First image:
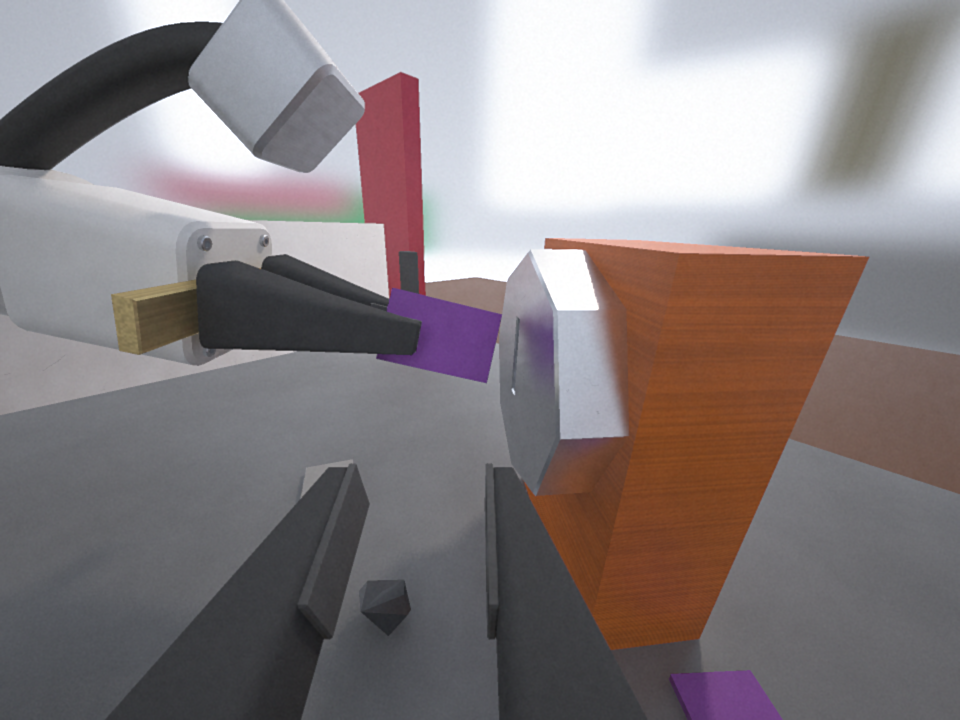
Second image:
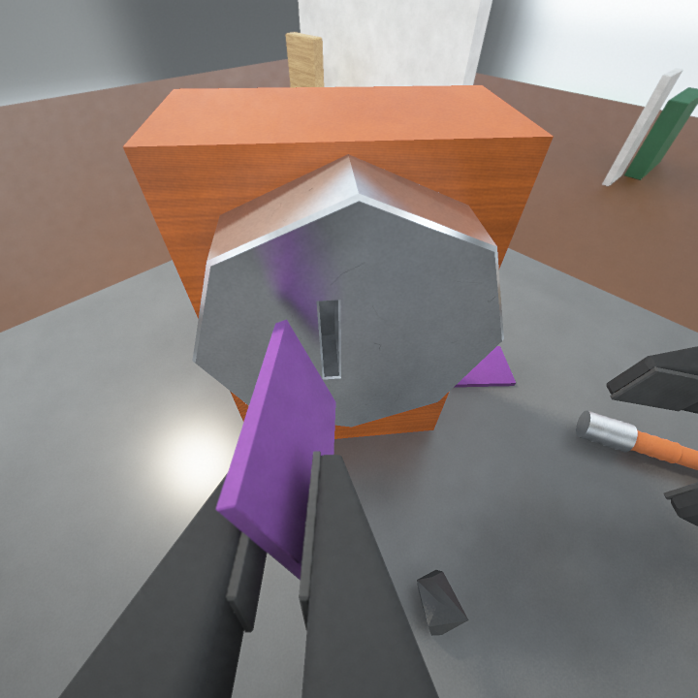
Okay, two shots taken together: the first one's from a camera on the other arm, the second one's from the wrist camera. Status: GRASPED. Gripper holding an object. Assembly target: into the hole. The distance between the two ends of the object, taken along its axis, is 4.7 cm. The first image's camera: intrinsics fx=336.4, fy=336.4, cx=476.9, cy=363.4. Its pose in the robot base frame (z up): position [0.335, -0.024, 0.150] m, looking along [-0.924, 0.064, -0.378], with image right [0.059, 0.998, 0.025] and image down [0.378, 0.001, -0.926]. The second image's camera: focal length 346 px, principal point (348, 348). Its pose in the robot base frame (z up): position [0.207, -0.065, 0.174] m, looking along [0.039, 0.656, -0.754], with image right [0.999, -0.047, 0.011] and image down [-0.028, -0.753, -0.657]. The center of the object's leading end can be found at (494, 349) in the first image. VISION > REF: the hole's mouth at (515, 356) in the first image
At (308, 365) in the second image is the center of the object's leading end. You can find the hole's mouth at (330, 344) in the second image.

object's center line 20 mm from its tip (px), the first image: (448, 338)
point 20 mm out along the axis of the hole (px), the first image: (467, 357)
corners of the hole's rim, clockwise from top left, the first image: (516, 317), (519, 320), (514, 393), (511, 388)
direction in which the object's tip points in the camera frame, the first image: [0.97, 0.22, 0.10]
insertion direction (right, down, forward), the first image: [0.99, -0.02, 0.12]
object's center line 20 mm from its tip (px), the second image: (299, 423)
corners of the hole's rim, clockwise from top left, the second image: (318, 302), (338, 301), (339, 377), (324, 378)
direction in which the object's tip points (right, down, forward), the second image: [0.00, -0.59, 0.81]
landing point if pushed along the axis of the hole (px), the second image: (307, 343)
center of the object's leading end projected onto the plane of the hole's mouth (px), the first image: (512, 348)

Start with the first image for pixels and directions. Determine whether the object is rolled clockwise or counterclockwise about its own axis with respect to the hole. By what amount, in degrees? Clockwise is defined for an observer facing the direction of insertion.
counterclockwise, 21.9°

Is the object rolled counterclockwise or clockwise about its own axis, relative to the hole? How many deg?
counterclockwise, 21.9°

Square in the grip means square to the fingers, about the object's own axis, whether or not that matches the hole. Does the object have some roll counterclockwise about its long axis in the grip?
yes

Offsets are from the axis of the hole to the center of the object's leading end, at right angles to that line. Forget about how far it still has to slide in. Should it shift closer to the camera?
Yes

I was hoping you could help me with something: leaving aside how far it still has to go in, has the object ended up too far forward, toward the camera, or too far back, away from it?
back

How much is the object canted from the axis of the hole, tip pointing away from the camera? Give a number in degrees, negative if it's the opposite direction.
-1.2

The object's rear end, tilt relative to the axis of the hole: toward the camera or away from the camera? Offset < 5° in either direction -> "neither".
neither

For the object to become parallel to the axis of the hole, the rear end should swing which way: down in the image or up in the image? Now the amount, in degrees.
down, 13.8°

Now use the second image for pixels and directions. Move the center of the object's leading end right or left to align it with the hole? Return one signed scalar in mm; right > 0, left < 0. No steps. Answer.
6

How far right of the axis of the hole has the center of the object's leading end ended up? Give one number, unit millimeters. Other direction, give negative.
-6
